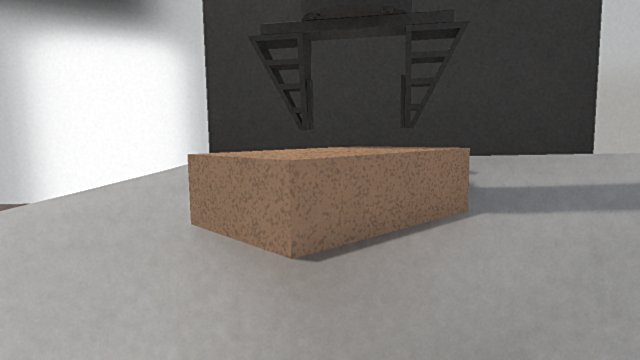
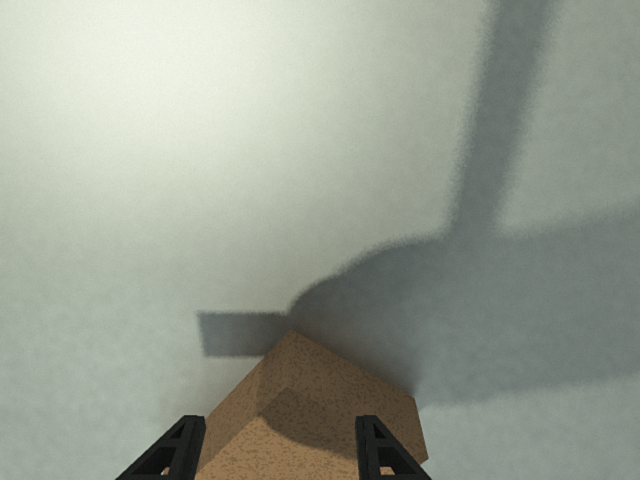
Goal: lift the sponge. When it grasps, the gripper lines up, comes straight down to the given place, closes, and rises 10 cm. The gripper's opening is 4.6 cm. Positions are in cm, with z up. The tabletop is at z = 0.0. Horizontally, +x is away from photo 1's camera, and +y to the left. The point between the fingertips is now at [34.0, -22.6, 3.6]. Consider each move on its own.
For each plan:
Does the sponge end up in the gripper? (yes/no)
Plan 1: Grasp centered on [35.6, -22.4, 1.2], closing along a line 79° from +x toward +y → no
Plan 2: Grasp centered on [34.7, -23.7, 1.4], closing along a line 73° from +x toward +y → no
